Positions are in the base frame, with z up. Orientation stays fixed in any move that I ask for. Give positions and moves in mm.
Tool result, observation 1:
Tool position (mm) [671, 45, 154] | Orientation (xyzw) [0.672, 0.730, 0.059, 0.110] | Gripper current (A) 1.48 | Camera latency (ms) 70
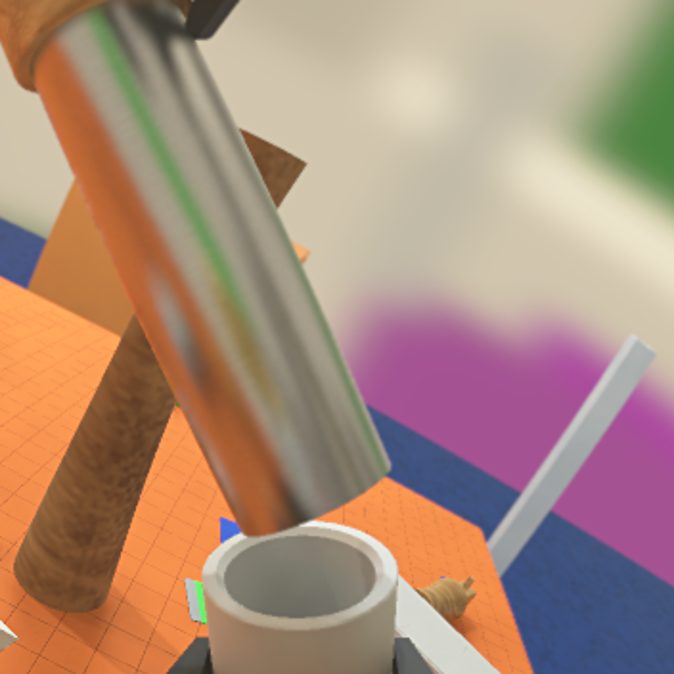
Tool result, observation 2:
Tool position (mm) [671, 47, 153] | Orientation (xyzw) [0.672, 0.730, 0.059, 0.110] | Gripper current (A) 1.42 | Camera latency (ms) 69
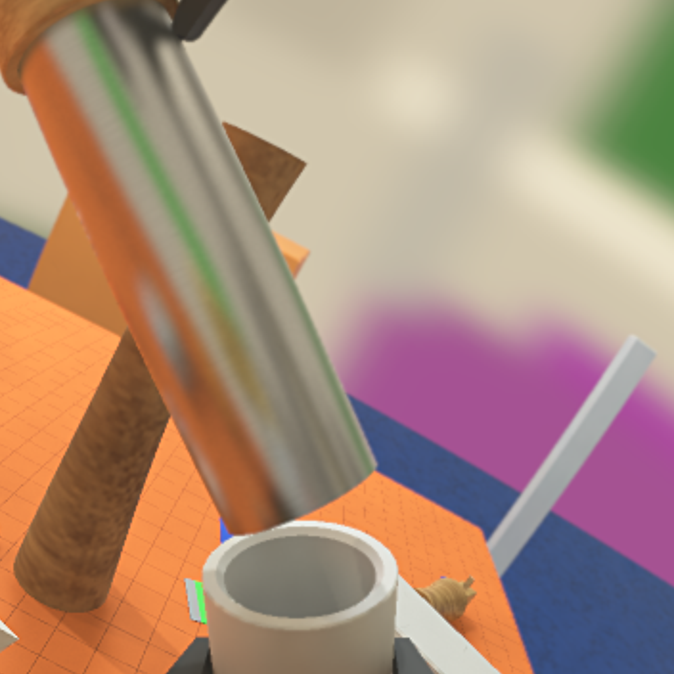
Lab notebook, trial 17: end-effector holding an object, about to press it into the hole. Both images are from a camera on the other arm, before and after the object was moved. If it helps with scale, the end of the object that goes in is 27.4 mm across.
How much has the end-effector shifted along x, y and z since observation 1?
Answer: [0, 2, -1]
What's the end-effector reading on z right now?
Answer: 153
